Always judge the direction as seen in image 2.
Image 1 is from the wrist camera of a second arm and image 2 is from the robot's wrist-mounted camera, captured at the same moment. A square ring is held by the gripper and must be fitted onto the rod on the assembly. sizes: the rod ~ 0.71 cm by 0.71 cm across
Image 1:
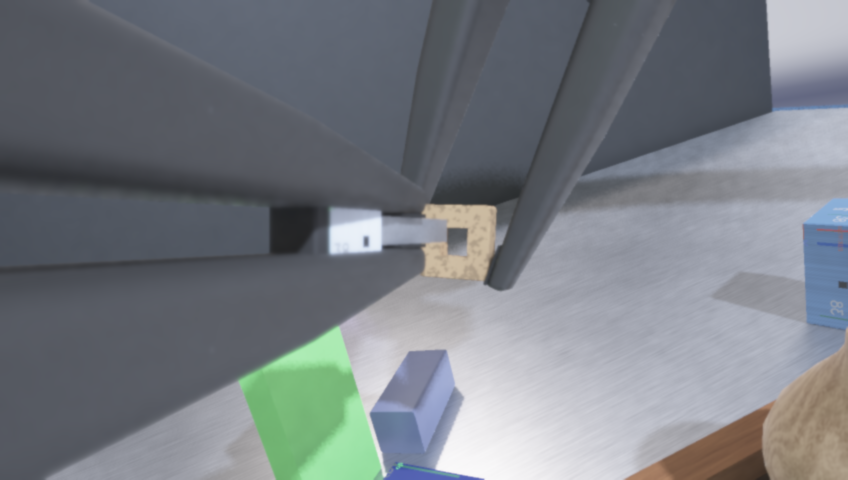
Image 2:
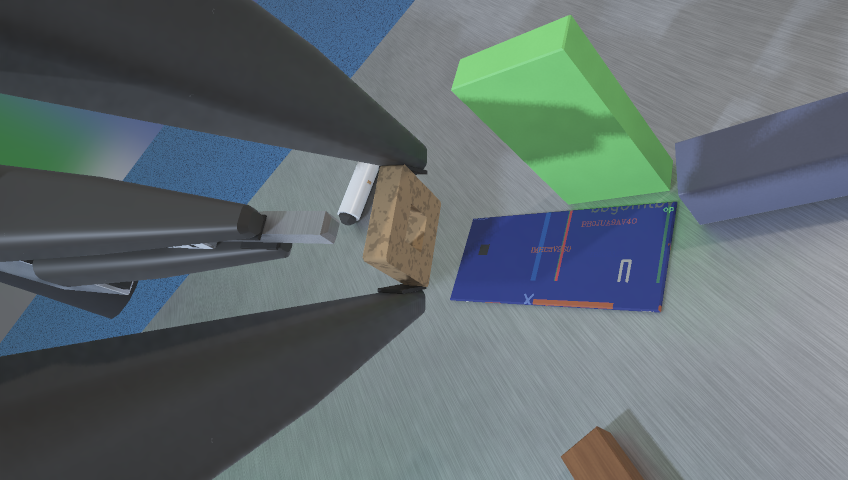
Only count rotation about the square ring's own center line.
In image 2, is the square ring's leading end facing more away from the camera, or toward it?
Away
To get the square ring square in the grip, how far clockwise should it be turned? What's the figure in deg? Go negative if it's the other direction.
-20
